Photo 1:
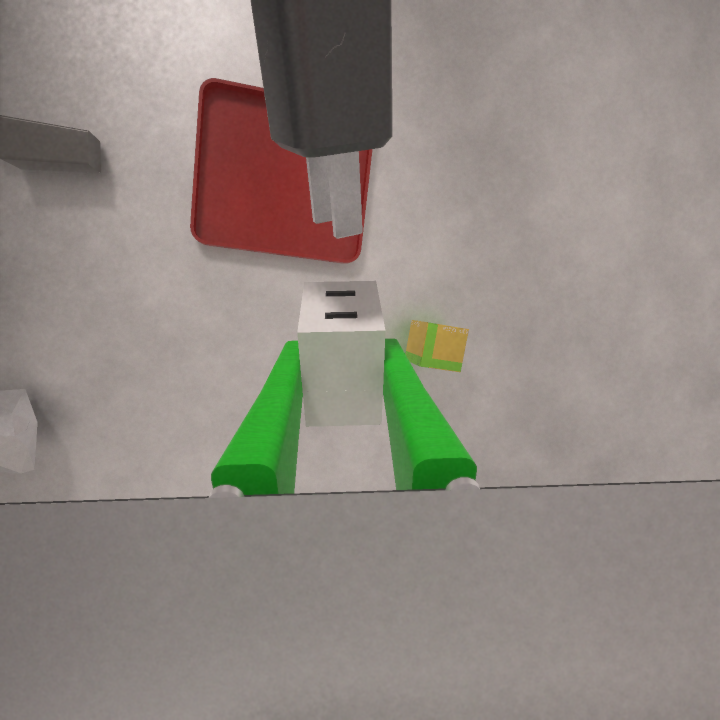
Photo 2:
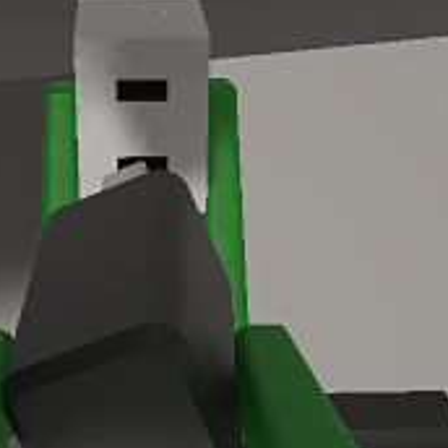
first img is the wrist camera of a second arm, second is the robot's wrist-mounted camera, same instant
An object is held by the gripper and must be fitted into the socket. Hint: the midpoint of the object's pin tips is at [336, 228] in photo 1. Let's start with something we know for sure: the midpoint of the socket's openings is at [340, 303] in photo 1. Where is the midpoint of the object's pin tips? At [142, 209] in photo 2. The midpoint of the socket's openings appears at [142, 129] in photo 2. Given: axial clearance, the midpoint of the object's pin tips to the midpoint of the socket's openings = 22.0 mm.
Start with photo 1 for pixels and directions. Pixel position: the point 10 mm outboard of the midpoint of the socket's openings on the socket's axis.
[339, 268]
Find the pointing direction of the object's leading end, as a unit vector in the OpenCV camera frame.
[0.06, 0.82, 0.56]
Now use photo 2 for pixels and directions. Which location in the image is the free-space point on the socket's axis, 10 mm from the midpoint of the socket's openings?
[144, 149]
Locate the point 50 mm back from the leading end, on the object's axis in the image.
[128, 381]
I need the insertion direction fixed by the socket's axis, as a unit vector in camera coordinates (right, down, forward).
[-0.01, -0.51, 0.86]
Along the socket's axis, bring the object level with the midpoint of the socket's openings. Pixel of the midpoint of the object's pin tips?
[139, 159]
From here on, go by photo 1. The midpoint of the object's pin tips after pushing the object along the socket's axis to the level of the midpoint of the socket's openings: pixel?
[339, 312]
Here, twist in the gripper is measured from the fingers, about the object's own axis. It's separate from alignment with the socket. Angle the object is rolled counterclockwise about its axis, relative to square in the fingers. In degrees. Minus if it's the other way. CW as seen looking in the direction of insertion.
22.9
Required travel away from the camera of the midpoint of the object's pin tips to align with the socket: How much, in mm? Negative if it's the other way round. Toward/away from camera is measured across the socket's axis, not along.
5
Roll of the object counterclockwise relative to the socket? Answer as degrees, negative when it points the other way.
22.9
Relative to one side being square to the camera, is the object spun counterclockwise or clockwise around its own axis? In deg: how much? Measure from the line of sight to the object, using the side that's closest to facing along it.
Counterclockwise, 21.7°
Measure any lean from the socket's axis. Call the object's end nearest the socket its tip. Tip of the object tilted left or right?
Right
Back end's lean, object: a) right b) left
b
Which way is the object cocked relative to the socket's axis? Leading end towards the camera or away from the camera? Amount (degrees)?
0.0°
